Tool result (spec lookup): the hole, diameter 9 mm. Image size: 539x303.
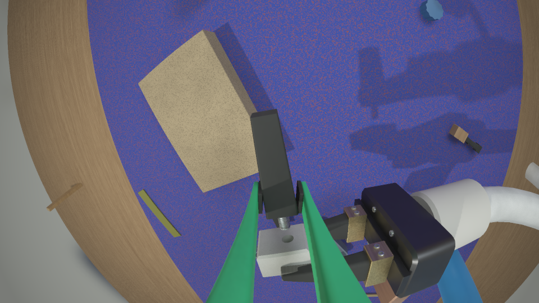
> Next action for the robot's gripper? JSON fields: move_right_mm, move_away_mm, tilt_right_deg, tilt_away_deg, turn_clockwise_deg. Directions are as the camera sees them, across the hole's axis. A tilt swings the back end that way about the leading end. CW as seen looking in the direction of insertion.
{"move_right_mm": -0.1, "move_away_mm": -0.1, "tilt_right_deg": -2, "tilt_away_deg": 4, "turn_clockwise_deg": 0}
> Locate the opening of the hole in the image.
(287, 238)
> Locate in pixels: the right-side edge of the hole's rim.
(293, 237)
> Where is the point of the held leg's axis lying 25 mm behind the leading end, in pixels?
(279, 198)
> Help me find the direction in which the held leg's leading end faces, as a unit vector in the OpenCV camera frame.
[0.17, 0.92, 0.35]
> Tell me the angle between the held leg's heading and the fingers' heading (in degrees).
93.6 deg
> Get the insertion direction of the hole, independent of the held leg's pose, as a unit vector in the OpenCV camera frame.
[0.21, 0.94, 0.28]
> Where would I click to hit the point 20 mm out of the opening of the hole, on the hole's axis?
(282, 217)
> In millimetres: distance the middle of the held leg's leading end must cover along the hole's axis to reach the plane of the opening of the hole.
11.6 mm
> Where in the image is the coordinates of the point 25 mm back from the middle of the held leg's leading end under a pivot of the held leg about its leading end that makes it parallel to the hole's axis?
(278, 197)
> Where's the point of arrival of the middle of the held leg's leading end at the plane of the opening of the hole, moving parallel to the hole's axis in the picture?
(287, 238)
